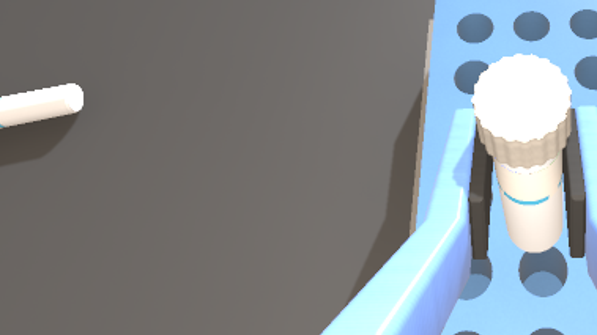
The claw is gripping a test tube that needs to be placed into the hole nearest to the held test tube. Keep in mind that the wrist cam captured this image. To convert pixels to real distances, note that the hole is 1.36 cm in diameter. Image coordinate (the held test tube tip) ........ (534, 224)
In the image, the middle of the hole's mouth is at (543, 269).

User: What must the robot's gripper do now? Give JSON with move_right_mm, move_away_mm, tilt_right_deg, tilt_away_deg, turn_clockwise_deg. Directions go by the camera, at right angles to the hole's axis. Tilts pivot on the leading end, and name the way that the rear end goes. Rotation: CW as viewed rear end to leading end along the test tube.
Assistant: {"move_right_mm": 2.0, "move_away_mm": 1.5, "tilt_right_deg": 2, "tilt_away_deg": 0, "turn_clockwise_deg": 0}
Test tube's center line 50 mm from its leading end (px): (523, 117)
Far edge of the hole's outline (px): (543, 243)
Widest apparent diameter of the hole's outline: 53 px
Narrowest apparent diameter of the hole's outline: 49 px
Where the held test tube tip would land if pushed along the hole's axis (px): (535, 275)
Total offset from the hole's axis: 3 mm
